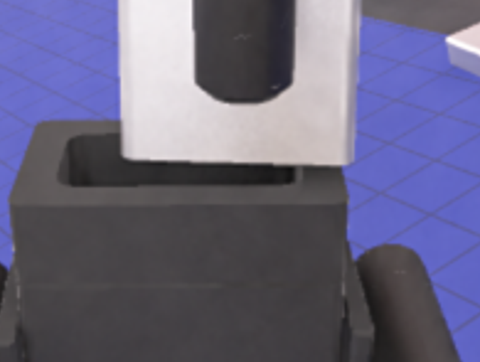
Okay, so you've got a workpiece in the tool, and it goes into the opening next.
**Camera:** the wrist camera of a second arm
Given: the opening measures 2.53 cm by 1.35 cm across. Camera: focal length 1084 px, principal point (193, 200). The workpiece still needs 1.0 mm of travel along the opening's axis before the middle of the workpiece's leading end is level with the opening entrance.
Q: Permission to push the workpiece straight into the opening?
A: Not yet. Swing the workpiece's tail end 7.9 deg toward the viewer, pivoting on its leading end. Roll it 6.1 deg anticlockwise, as seen from its tail end. Move the workpiece 6 mm to the left. Then guide it straight in.
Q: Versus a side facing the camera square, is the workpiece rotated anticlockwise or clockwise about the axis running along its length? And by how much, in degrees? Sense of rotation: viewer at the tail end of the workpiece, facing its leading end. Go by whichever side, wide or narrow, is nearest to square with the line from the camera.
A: Clockwise, 4.6 deg
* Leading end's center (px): (240, 146)
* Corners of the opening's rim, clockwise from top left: (68, 133), (296, 132), (305, 185), (52, 187)
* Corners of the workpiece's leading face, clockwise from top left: (139, 129), (352, 134), (354, 166), (119, 159)
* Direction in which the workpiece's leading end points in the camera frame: [0.01, 0.95, 0.32]
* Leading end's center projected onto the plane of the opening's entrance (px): (240, 155)
